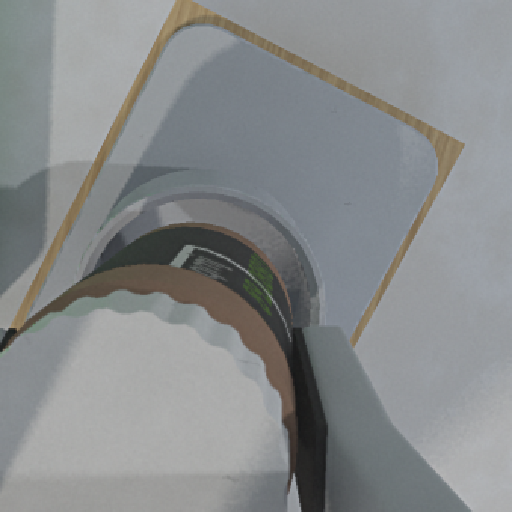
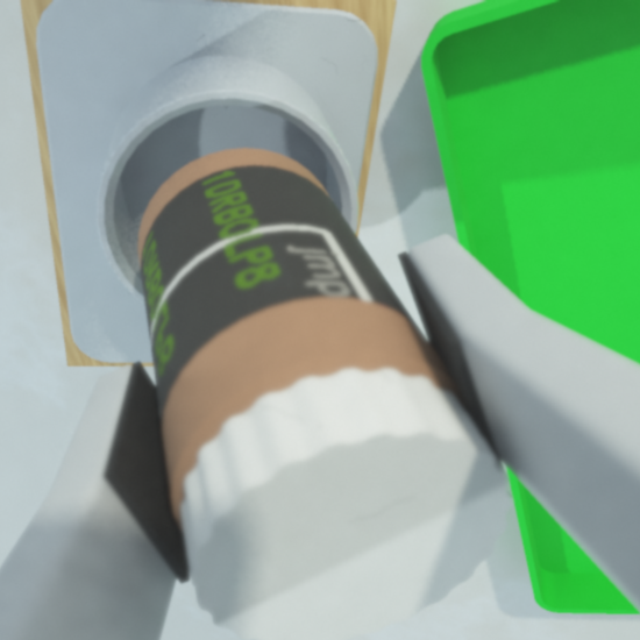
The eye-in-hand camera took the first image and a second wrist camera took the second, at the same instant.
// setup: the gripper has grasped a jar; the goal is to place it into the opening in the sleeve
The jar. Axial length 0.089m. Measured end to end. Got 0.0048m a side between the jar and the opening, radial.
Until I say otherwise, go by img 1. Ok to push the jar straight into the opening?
Not yet. Swing the jar's back end 6° to the right and 4° further from the camera, pivoting on its leading end. Then push it straight in.
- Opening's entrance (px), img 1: [198, 312]
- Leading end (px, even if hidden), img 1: [193, 319]
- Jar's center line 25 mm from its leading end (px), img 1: [179, 347]
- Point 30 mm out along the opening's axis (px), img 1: [198, 353]
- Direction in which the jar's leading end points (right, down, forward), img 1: [0.07, -0.02, 1.00]
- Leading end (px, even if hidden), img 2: [238, 241]
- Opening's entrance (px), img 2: [230, 224]
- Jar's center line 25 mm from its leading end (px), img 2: [260, 298]
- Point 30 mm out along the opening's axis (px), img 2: [237, 287]
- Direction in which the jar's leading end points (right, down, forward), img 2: [-0.23, -0.60, 0.77]
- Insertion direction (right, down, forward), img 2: [-0.11, -0.59, 0.80]
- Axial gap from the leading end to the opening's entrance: 9 mm
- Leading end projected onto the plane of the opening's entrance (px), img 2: [236, 225]
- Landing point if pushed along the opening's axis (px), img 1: [193, 308]

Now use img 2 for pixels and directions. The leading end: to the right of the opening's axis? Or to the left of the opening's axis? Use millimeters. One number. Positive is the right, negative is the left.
1

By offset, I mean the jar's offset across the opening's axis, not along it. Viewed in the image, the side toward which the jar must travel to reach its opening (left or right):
Left
